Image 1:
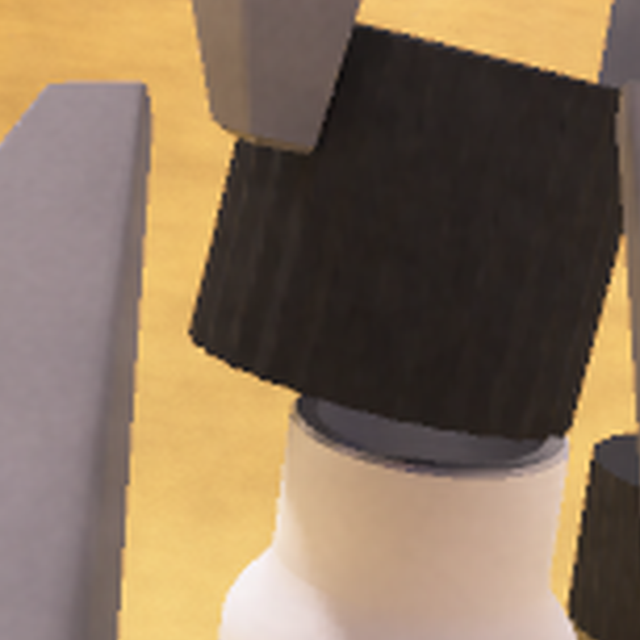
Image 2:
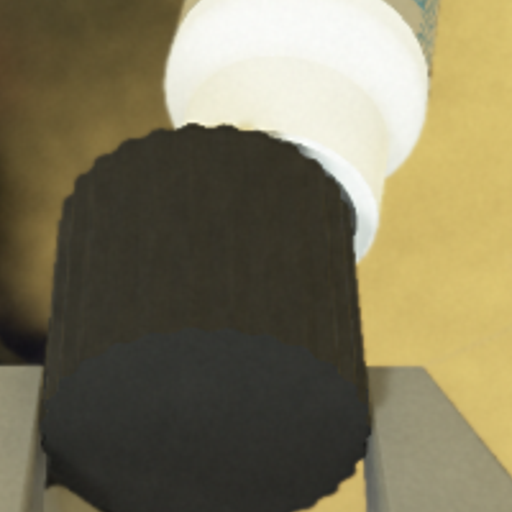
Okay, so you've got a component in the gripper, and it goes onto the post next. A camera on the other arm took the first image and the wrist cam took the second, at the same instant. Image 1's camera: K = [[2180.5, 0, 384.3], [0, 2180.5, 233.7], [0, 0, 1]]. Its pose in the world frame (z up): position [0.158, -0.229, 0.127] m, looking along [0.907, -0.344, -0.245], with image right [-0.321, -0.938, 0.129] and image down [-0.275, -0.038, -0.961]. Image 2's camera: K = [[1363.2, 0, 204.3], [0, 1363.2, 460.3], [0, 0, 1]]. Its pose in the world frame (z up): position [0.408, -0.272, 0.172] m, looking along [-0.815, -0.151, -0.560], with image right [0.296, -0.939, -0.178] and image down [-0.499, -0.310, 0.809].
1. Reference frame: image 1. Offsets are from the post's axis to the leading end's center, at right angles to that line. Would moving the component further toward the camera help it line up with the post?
No
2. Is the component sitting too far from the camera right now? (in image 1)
No
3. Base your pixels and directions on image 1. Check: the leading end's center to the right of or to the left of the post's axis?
left
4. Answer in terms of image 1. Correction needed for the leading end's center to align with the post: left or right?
right
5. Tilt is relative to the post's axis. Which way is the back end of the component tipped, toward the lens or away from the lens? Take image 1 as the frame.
Away from the lens
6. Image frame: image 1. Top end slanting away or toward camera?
away
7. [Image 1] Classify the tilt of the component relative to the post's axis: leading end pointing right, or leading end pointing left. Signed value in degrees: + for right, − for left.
-6
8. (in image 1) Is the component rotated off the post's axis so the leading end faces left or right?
left
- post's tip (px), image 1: [430, 420]
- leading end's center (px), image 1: [379, 379]
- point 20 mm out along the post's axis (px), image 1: [466, 174]
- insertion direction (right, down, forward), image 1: [-0.13, 0.96, 0.25]
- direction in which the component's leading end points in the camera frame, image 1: [-0.24, 0.96, 0.10]
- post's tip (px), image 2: [269, 216]
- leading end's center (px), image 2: [205, 240]
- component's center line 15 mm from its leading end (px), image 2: [205, 350]
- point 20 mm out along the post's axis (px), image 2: [237, 365]
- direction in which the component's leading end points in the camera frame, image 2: [0.00, -0.80, 0.60]
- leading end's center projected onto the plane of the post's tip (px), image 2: [212, 211]
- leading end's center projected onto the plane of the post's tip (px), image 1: [373, 429]
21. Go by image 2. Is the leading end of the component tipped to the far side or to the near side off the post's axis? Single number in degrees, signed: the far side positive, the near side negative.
4
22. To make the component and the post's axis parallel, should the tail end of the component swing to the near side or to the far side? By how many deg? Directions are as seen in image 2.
4° to the far side
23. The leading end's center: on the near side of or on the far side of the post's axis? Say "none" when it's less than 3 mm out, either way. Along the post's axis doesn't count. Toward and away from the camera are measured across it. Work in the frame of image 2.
none
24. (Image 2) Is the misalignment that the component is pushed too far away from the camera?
Yes
